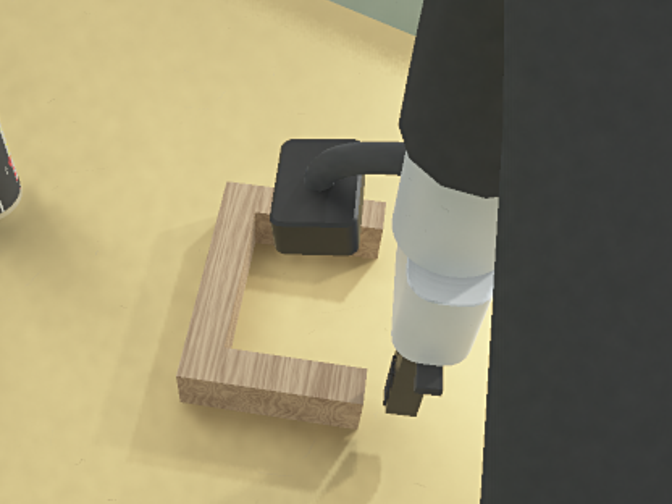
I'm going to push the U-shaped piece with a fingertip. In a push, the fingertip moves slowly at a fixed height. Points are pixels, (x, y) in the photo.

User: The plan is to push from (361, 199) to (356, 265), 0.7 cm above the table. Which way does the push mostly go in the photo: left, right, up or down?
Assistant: down

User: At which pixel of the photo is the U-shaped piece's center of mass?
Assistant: (266, 294)

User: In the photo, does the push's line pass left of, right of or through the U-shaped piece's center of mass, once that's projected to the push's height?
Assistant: Right of it

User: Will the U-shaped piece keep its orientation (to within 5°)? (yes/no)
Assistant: no
